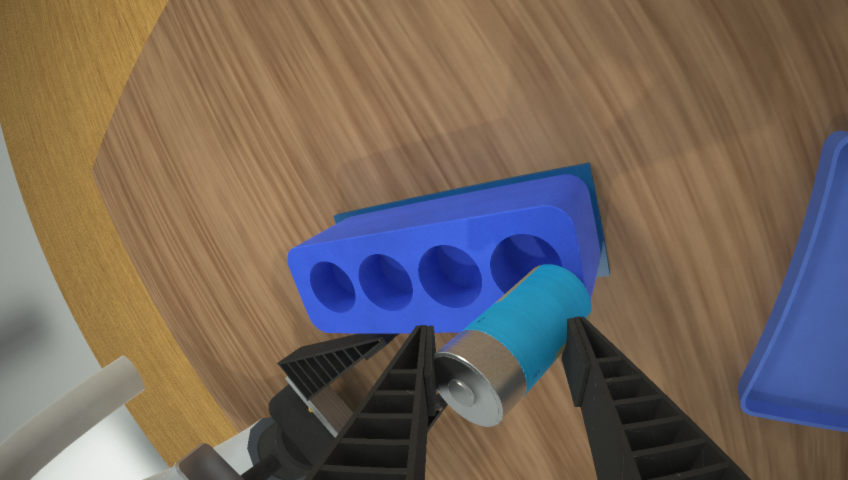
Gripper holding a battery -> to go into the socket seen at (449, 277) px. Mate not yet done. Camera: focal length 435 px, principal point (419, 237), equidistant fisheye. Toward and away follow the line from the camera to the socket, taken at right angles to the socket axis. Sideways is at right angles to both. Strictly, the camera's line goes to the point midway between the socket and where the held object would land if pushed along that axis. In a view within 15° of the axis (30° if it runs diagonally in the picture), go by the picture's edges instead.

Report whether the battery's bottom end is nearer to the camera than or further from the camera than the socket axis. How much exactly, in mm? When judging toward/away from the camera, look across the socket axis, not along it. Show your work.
Tip at (557, 297), socket at (449, 277)
Gap along the axis ≈ 5.2 mm
Pushed straight in, it lands at (560, 290)
Its miss has a component of 50.6 px nearer to the camera
Scale that way ≈ 2.35 px/mm
Offset = 50.6 / 2.35 = 21.5 mm
Answer: Nearer, 21.5 mm
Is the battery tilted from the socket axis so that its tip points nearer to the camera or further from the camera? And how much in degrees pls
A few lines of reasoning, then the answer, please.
Tip at (557, 297)
50 mm back along its center line: (463, 391)
If it were straight, that would be at (517, 393)
The difference has a component of 36.9 px further from the camera
At about 2.78 px/mm, that's 36.9 / 2.78 = 13.3 mm
Its tail end leans asin(13.3 / 50) = 15° that way, so its tip points nearer to the camera
Answer: Nearer, 15°
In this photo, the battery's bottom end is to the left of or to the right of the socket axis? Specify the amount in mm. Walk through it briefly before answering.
Tip at (557, 297), socket at (449, 277)
Gap along the axis ≈ 5.2 mm
Pushed straight in, it lands at (560, 290)
Its miss has a component of 100.8 px to the right
Scale that way ≈ 2.75 px/mm
Offset = 100.8 / 2.75 = 36.7 mm
Answer: Right, 36.7 mm
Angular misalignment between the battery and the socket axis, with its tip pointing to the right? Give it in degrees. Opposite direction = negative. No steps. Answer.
12
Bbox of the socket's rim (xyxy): [418, 245, 481, 307]
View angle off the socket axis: 36°
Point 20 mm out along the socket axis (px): (425, 302)
